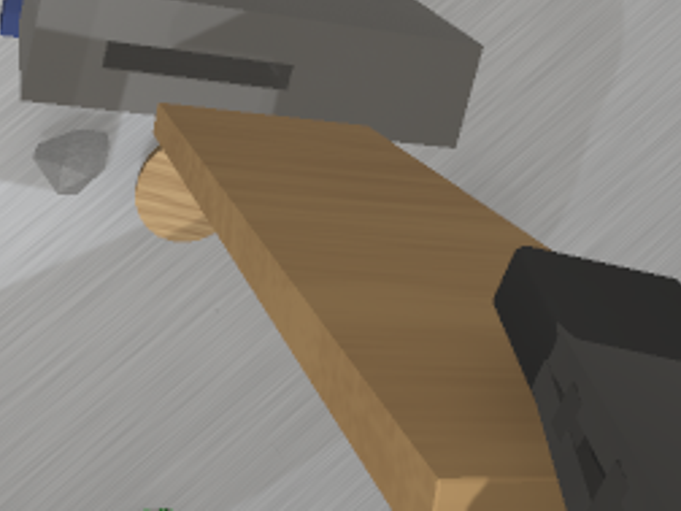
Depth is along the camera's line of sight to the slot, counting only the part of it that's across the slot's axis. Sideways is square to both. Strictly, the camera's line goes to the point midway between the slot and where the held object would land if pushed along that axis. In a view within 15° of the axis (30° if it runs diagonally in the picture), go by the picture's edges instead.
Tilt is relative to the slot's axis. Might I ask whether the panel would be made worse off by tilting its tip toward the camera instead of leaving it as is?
No
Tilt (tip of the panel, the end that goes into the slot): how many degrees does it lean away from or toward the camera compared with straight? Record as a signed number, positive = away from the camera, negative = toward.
7°
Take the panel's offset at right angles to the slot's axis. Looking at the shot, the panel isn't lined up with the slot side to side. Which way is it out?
Right
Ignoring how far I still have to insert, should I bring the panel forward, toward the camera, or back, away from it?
I should bring it forward.
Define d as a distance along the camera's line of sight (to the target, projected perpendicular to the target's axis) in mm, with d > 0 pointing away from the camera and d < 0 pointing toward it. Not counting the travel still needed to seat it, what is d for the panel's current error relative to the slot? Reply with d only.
3.9
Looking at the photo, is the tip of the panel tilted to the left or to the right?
To the left.
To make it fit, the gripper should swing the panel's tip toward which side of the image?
Right
